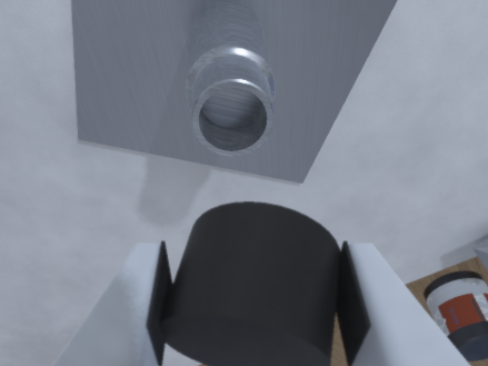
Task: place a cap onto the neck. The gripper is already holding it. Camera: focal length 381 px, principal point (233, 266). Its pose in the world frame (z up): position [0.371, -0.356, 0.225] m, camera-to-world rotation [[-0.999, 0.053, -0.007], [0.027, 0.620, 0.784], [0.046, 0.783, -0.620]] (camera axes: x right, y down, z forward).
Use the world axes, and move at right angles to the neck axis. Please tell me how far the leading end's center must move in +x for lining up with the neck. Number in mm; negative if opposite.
4.9

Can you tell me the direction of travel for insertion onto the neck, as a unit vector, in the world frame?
[0.00, 0.00, -1.00]

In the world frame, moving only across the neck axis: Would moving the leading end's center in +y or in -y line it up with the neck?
+y

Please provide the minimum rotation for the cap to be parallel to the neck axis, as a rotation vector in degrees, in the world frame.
[7, -15, 0]

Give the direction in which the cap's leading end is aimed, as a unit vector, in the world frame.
[-0.27, -0.13, -0.96]

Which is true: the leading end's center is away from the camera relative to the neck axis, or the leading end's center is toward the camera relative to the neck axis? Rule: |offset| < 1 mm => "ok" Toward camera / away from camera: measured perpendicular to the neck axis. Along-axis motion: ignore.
Toward

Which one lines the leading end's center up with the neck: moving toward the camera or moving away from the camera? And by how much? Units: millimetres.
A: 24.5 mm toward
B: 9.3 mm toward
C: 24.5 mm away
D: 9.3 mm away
D

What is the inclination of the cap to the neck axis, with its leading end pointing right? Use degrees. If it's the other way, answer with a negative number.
16

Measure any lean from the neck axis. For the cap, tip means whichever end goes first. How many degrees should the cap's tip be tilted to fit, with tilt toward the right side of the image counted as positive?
-16°

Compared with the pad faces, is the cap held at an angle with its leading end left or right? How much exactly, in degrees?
Right, 13°

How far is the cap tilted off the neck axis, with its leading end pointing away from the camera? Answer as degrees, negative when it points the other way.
-6

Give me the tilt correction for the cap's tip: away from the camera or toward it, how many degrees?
Away from the camera, 6°
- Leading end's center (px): (263, 251)
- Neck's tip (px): (233, 121)
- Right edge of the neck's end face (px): (272, 116)
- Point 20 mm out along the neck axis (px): (235, 150)
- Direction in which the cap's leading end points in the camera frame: [0.22, -0.84, 0.49]
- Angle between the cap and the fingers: 17°
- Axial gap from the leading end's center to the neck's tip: 79.7 mm
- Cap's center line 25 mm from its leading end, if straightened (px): (274, 335)
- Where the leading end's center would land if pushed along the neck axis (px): (244, 98)
